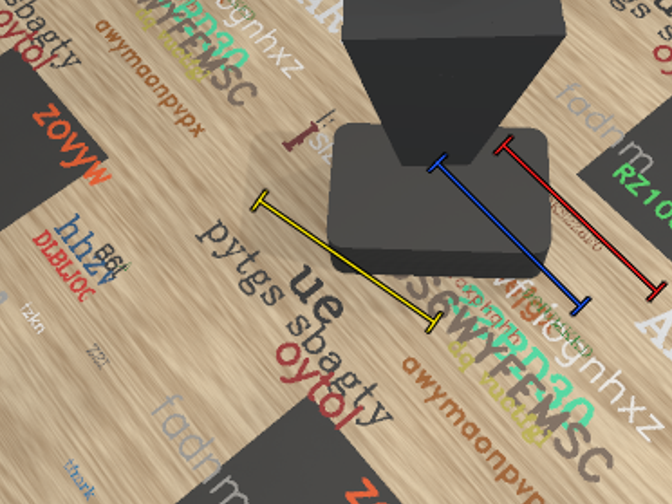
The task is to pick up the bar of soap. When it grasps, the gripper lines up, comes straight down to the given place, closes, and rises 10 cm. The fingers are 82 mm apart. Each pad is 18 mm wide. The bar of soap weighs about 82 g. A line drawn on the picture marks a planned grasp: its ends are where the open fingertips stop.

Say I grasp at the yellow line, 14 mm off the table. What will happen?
It slips out as the fingers close.
